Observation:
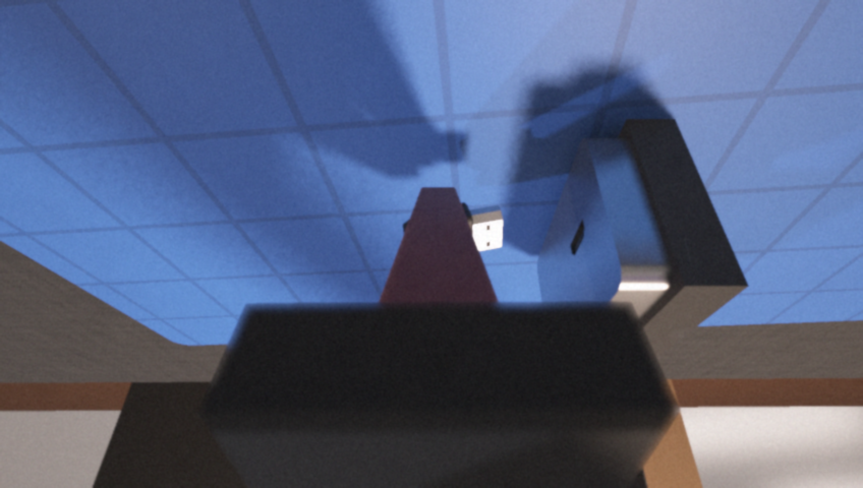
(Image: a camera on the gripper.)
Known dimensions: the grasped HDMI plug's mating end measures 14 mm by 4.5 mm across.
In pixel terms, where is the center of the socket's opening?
(577, 239)
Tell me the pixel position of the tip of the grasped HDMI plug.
(500, 228)
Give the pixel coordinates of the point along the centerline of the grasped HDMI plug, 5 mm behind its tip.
(483, 231)
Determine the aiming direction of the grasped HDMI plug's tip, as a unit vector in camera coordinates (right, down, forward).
[0.98, -0.18, 0.12]
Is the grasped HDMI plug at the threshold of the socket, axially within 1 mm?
no
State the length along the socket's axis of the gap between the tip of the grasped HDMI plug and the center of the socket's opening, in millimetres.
24.3 mm
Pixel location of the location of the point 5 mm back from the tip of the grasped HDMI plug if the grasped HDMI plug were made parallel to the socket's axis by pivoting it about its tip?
(482, 228)
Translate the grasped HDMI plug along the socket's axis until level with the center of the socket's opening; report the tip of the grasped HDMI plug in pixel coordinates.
(583, 228)
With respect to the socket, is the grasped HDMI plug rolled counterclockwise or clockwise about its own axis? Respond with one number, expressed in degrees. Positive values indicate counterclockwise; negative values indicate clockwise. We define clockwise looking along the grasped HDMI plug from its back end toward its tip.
17
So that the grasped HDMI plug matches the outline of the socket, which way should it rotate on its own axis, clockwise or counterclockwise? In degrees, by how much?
clockwise, 17 degrees
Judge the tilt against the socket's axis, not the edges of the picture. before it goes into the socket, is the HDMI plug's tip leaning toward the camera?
no
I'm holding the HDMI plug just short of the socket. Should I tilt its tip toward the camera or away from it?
Toward the camera.
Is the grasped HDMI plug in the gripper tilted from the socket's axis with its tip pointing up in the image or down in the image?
up
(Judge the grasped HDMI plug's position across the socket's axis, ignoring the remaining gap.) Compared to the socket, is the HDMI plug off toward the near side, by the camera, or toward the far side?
Toward the near side, 5.3 mm.
